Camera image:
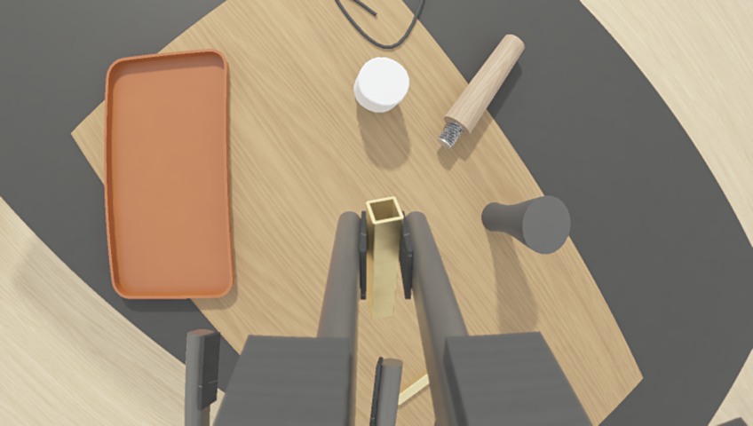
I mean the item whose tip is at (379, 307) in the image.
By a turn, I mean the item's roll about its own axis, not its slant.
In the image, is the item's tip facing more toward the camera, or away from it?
away
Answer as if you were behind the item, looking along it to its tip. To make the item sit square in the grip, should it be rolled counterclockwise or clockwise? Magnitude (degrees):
14° clockwise
